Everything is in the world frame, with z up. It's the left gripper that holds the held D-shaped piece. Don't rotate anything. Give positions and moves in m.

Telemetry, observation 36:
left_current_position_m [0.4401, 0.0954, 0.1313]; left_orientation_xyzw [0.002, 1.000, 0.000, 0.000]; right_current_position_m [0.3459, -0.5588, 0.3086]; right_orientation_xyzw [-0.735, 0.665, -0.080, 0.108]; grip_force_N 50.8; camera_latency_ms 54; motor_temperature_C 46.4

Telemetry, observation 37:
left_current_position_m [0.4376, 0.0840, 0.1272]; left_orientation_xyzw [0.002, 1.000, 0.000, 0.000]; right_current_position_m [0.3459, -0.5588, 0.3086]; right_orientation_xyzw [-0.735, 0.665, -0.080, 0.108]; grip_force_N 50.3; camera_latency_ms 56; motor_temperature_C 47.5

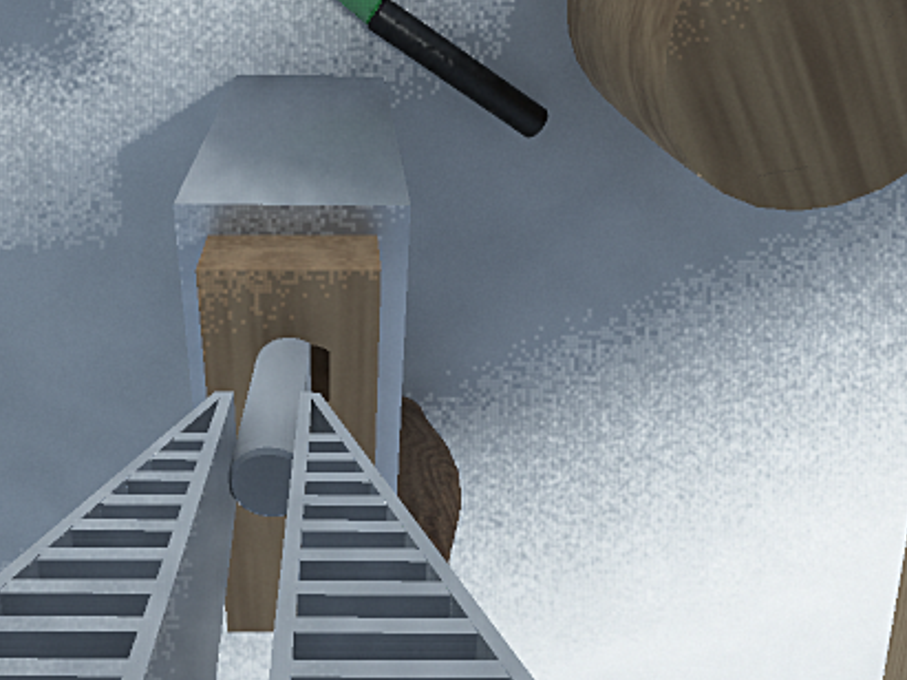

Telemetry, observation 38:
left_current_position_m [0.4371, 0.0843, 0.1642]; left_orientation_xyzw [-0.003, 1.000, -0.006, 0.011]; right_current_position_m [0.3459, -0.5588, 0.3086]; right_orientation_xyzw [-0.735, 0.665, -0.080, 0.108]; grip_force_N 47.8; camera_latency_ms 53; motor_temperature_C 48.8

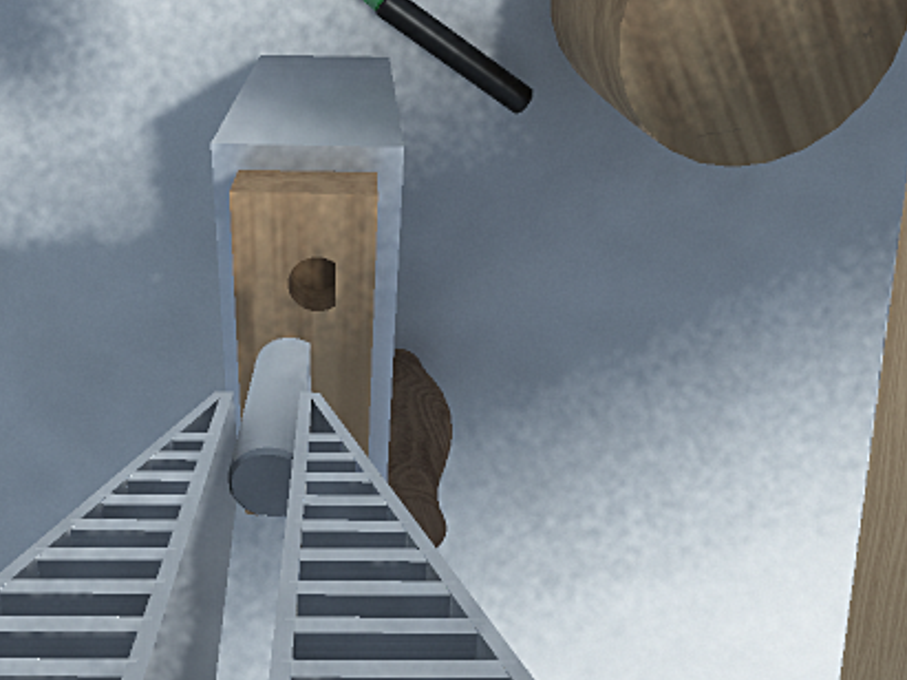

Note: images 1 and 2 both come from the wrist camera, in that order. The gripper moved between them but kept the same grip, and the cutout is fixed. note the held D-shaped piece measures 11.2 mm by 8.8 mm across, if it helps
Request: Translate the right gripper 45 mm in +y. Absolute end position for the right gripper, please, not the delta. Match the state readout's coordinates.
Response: [0.3459, -0.5138, 0.3086]
